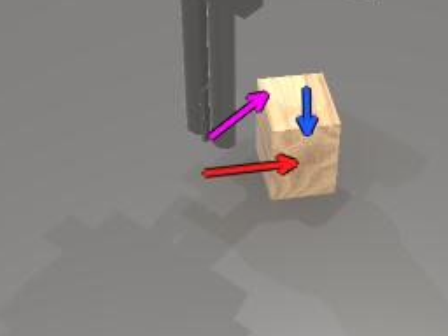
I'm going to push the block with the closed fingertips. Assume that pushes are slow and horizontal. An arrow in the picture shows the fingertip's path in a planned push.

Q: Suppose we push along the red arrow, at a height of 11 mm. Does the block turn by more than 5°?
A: Yes
